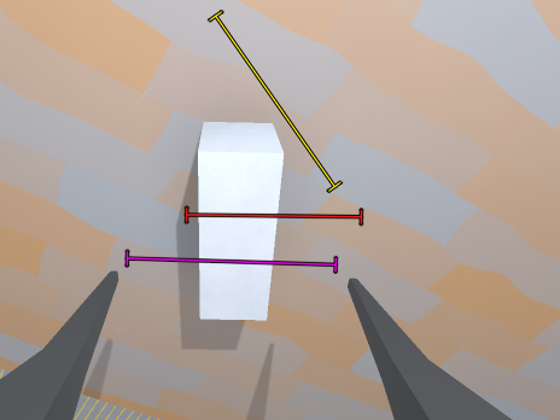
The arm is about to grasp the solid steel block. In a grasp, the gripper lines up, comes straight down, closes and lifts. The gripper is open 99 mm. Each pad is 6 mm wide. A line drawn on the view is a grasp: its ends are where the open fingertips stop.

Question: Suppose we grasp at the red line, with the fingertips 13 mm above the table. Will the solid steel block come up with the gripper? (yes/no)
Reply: yes
